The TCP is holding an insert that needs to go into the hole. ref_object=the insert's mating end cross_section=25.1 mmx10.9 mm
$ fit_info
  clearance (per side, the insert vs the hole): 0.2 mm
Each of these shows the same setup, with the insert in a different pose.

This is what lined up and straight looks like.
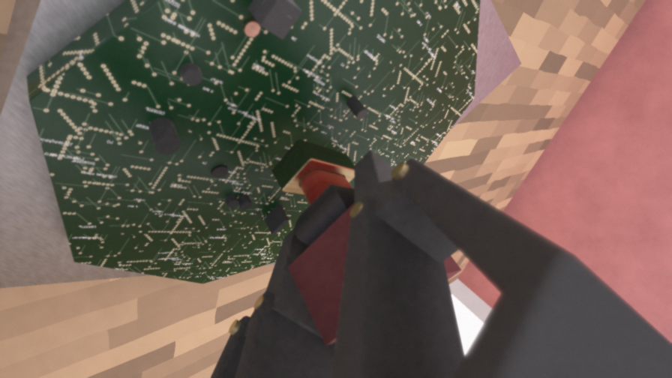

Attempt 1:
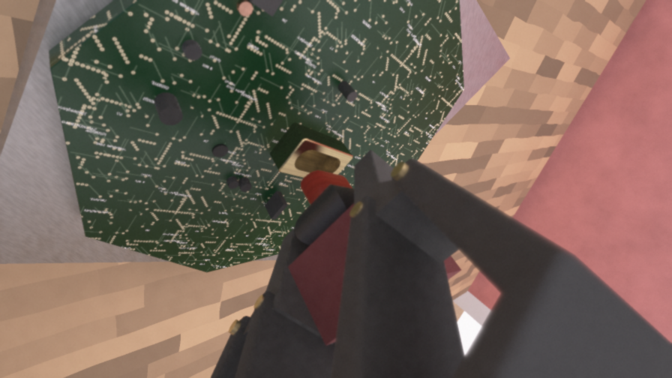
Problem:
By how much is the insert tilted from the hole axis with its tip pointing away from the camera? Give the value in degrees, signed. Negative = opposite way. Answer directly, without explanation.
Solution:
-4

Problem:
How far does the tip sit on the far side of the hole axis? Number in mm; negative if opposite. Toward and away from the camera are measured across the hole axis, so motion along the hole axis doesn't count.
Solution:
-2.9

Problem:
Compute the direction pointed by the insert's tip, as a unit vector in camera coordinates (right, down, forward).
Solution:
[-0.47, -0.75, 0.47]

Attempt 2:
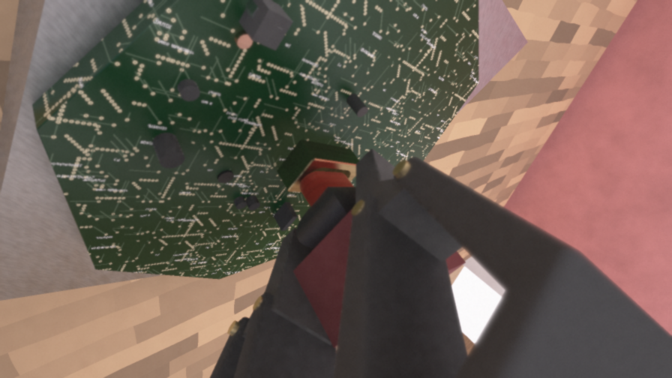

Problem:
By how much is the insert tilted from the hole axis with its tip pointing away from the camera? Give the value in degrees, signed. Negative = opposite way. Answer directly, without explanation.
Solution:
-1

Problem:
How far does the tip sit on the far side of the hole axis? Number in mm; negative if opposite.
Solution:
-2.6

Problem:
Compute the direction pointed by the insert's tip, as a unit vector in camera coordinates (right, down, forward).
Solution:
[-0.51, -0.75, 0.43]

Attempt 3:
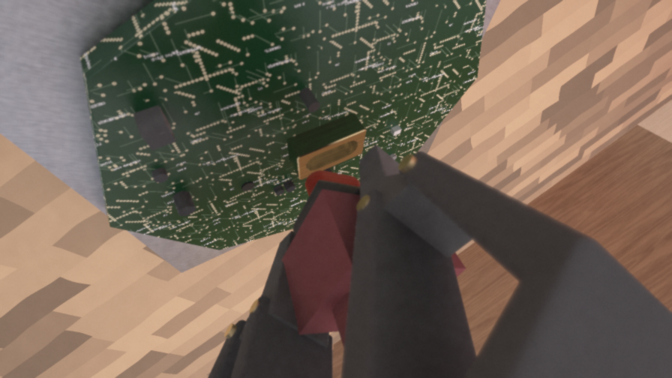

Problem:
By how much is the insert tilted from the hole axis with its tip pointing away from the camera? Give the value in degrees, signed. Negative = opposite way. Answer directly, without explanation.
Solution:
19

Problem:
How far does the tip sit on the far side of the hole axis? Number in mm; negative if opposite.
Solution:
-1.8

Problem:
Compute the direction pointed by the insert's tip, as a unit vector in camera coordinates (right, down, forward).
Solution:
[-0.29, -0.67, 0.68]

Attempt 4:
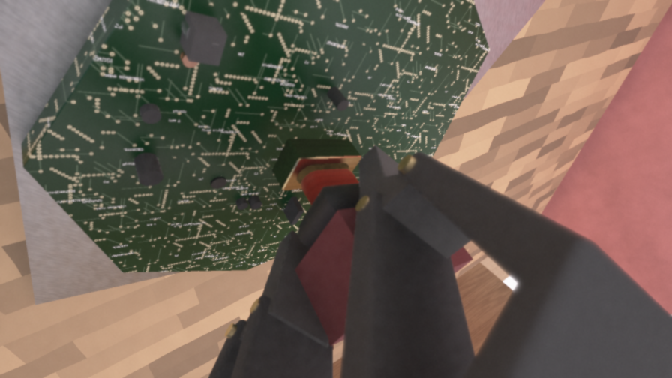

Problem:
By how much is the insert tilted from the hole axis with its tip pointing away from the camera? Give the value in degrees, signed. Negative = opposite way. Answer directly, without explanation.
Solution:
0

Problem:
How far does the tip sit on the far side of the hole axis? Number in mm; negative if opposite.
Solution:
0.1

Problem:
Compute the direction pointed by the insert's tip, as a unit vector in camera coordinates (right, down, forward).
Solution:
[-0.47, -0.74, 0.47]

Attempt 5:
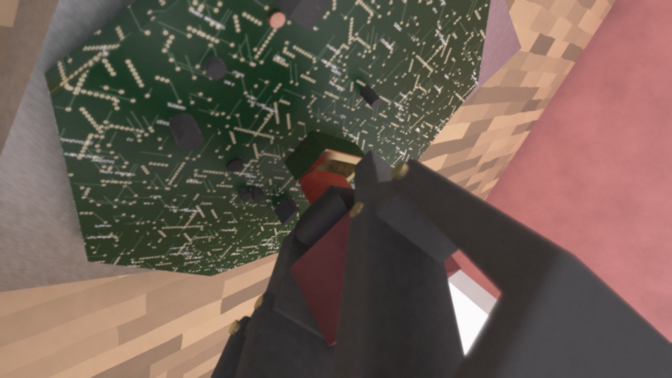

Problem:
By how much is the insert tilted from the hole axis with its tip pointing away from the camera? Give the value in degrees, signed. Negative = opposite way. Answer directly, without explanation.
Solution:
2

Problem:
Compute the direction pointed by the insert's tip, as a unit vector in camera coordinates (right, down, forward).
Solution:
[-0.49, -0.75, 0.45]

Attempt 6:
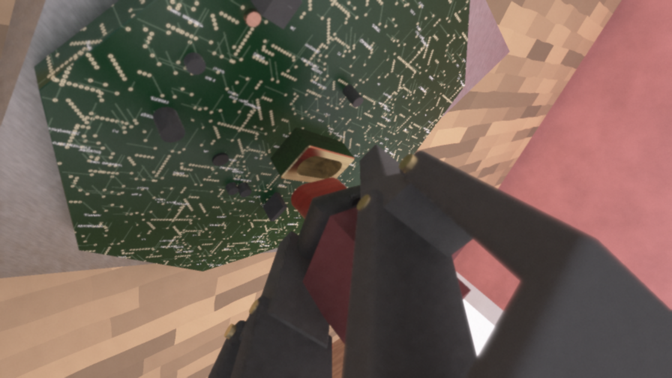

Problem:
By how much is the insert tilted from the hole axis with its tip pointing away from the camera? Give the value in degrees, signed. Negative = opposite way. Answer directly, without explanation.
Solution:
5

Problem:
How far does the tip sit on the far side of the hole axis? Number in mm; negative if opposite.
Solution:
0.1

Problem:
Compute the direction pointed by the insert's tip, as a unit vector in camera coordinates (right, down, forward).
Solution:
[-0.62, -0.61, 0.49]

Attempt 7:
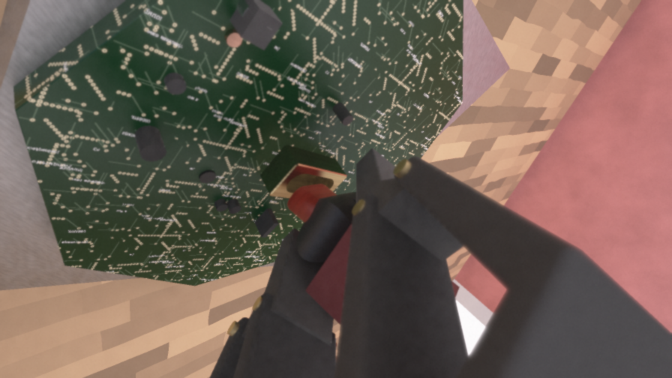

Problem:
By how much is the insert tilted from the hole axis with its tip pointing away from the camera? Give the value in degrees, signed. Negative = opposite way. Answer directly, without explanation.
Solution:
-7

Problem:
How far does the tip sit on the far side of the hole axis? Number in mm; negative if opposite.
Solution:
-1.7

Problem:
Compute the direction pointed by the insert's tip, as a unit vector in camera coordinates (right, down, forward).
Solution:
[-0.73, -0.60, 0.32]
